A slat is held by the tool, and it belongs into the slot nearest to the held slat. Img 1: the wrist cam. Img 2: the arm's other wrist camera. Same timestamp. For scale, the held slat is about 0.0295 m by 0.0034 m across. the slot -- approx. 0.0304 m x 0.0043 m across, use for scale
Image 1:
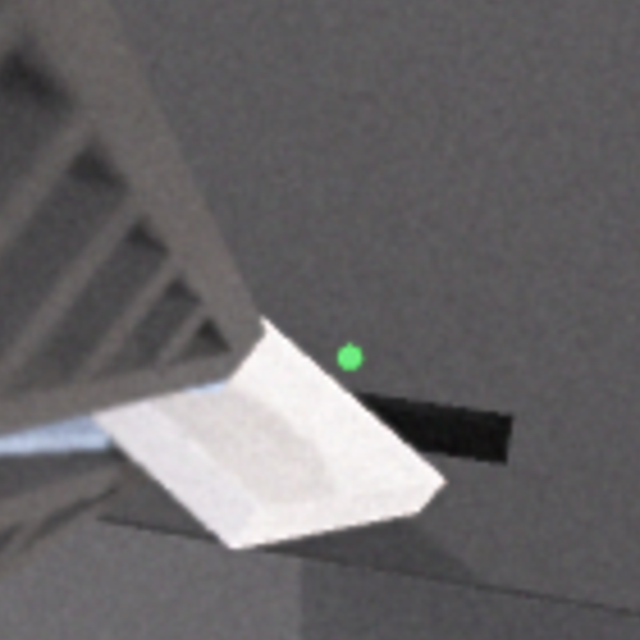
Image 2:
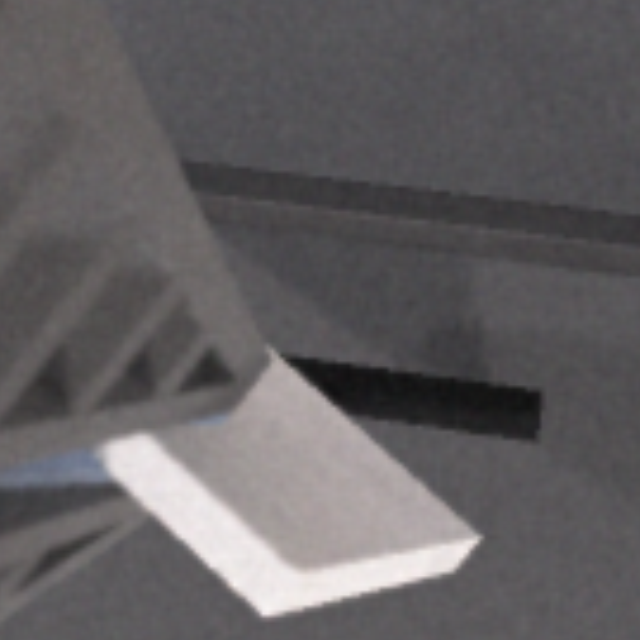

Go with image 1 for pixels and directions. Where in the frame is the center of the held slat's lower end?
x=299, y=377
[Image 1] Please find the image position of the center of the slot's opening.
x=341, y=414
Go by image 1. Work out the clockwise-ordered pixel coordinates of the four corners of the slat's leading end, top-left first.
x=184, y=247, x=446, y=479, x=419, y=511, x=159, y=279
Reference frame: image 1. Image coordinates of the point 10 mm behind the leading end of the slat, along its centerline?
x=263, y=377
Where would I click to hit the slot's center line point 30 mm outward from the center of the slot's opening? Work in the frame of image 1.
x=213, y=374
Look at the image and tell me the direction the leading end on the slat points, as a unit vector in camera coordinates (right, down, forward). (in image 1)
[0.32, 0.00, 0.95]
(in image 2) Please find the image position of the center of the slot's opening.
x=360, y=391
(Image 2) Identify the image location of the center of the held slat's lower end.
x=329, y=429
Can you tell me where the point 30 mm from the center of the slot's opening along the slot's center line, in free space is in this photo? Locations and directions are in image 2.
x=271, y=432
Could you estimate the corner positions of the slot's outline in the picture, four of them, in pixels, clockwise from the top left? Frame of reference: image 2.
x=189, y=341, x=544, y=390, x=537, y=443, x=183, y=392
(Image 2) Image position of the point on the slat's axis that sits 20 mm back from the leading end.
x=251, y=430
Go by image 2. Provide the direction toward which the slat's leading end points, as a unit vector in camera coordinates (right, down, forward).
[0.32, 0.00, 0.95]
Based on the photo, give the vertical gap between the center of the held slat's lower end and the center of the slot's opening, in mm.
11
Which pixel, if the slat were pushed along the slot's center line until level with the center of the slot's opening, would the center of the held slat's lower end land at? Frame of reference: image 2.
x=359, y=414
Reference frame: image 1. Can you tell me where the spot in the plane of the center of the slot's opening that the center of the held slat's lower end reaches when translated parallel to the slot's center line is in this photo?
x=343, y=392
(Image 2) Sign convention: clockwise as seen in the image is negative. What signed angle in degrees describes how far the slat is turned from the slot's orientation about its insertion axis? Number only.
-32.3
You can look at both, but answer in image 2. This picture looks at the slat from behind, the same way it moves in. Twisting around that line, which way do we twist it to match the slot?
Counterclockwise.
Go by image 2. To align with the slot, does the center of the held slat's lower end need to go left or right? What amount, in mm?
0 mm
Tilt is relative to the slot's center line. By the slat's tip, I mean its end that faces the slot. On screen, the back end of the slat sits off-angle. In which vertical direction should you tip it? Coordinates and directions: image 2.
Down
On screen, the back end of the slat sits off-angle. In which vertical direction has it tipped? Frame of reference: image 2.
Up
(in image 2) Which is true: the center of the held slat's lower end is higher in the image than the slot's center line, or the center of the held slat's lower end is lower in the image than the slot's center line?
lower
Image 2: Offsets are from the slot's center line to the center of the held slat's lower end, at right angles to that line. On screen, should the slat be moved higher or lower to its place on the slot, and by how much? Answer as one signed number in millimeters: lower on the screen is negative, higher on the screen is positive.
+2 mm
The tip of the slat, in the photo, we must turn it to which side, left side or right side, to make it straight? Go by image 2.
left
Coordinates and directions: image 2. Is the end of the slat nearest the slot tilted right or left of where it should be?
right
